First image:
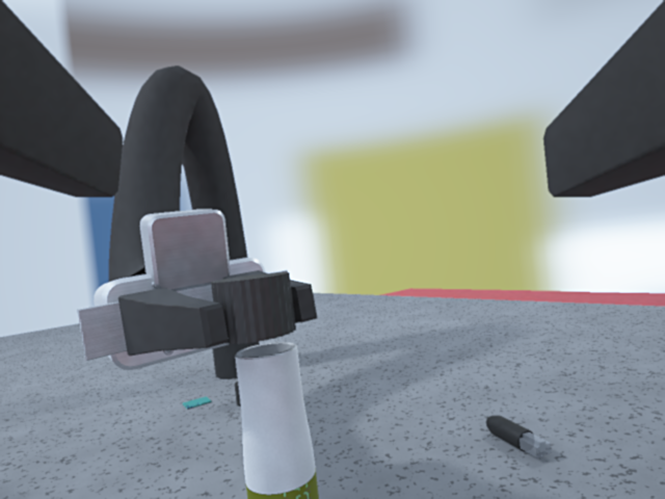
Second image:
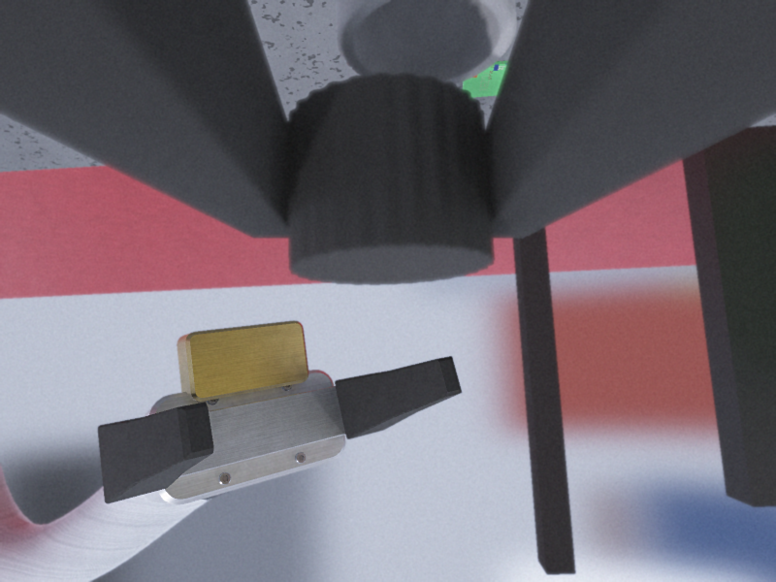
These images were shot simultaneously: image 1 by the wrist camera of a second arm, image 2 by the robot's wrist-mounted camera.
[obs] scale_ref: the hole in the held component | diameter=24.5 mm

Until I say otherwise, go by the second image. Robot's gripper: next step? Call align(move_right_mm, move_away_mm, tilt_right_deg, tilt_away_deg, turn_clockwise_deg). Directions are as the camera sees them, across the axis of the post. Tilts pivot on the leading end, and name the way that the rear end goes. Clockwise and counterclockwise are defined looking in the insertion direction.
align(6.2, -7.2, 0, 0, 0)
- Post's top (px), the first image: (266, 349)
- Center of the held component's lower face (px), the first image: (257, 334)
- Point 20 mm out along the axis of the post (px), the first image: (260, 297)
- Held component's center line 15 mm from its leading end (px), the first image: (252, 293)
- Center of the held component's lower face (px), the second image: (385, 128)
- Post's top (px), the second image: (426, 44)
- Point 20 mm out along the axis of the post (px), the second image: (434, 187)
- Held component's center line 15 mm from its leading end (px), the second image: (390, 227)
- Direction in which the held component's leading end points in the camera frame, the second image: [-0.04, -0.99, 0.14]
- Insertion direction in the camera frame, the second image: [-0.04, -0.99, 0.14]
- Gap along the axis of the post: 8.0 mm
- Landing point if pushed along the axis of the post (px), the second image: (383, 77)
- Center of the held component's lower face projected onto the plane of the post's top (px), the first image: (260, 356)
